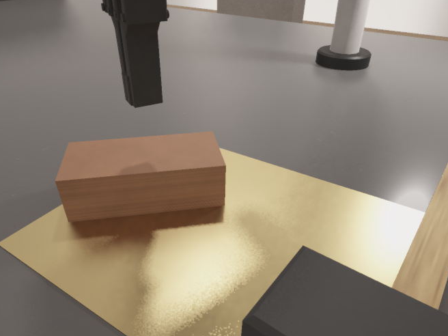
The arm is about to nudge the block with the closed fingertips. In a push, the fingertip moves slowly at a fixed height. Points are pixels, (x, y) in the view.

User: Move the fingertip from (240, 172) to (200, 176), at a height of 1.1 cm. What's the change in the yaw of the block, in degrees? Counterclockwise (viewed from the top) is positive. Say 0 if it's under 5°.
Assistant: 0

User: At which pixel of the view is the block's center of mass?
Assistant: (145, 173)
